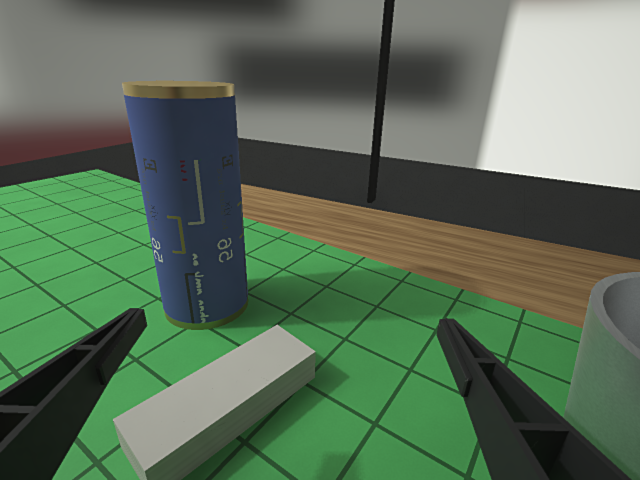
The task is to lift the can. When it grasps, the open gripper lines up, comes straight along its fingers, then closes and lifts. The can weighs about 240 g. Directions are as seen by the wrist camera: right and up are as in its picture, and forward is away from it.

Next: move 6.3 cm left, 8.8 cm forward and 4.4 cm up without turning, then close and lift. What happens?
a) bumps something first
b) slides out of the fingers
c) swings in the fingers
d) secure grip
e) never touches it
d

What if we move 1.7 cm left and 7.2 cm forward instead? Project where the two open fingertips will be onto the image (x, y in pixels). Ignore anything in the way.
[178, 288] and [361, 294]

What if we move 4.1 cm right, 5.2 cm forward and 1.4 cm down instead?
[285, 323] and [490, 330]
